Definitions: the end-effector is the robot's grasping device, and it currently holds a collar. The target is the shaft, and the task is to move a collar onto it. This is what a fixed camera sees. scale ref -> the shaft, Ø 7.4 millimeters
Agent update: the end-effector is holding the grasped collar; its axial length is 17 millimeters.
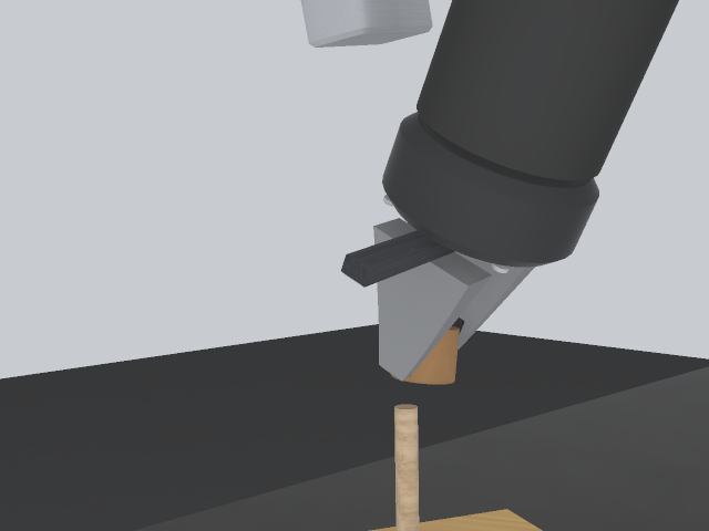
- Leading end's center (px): (422, 378)
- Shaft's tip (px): (406, 406)
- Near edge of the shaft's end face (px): (405, 409)
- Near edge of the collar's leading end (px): (423, 383)
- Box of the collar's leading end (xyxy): [390, 372, 454, 384]
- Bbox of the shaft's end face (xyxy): [394, 404, 417, 409]
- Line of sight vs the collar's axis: 81°
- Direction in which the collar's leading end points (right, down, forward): [-0.08, 1.00, 0.04]
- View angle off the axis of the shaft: 77°
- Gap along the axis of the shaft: 7.3 mm
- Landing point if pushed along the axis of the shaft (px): (422, 400)
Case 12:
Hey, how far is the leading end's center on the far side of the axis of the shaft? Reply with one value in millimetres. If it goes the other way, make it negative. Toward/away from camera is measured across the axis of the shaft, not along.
9.2
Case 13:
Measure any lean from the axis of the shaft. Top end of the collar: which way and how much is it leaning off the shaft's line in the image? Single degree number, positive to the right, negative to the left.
6°
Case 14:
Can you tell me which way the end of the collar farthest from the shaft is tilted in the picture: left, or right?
Right
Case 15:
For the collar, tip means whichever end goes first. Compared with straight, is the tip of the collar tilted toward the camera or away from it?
The tip is tilted 2° toward the camera.
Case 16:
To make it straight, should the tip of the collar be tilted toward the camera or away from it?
The tip should be tilted 2° away from the camera.
